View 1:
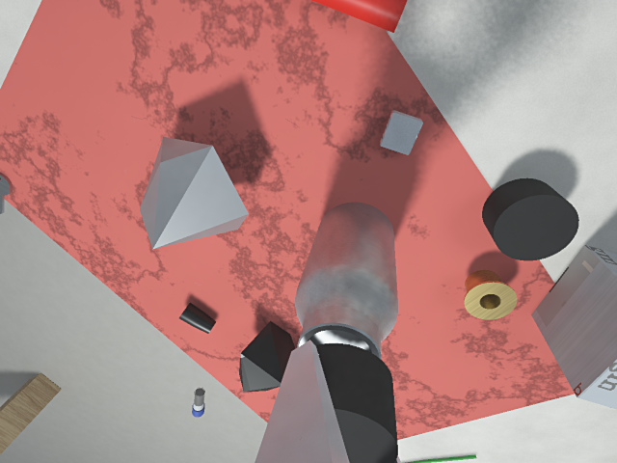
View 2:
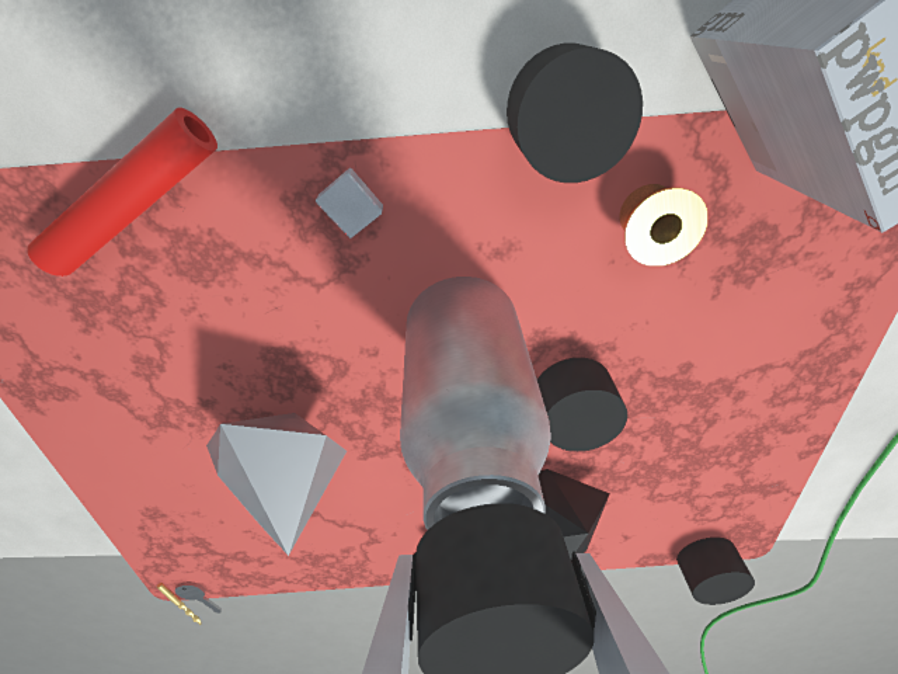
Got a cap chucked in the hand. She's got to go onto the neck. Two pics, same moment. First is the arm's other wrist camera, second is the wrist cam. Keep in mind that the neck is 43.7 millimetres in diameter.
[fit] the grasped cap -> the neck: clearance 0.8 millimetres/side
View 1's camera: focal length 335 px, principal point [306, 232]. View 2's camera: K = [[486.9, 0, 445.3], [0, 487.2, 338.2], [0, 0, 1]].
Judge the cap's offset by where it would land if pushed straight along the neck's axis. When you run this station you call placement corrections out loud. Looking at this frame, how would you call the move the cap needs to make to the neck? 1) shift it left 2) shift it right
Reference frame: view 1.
1
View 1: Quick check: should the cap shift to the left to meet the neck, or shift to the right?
It should shift to the left.
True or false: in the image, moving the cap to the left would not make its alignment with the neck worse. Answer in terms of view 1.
True
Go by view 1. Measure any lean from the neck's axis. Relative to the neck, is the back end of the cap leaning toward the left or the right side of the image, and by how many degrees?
Toward the right side, 3 degrees
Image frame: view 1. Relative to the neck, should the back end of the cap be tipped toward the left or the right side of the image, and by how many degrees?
Toward the left side, 3 degrees
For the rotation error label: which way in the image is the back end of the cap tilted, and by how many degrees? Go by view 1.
Right, 3°
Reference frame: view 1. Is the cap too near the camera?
Yes
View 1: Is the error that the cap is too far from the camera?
No
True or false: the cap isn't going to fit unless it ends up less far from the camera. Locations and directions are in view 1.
False
